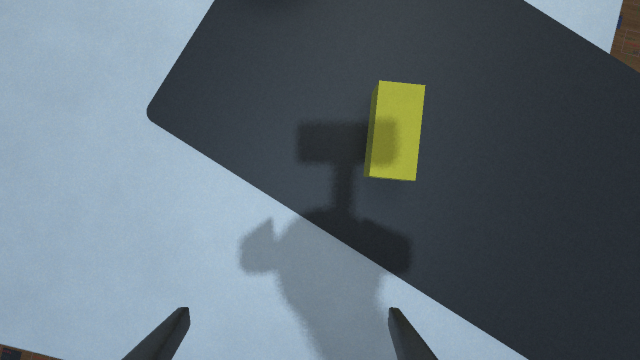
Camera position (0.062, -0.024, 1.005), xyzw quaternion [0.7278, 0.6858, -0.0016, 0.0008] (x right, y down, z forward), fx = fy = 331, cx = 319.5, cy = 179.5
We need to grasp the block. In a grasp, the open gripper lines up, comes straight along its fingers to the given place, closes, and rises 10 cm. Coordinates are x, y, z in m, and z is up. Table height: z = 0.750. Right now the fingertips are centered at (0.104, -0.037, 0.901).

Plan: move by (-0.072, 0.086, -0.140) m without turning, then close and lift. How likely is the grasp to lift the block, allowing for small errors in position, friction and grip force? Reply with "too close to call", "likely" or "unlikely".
unlikely
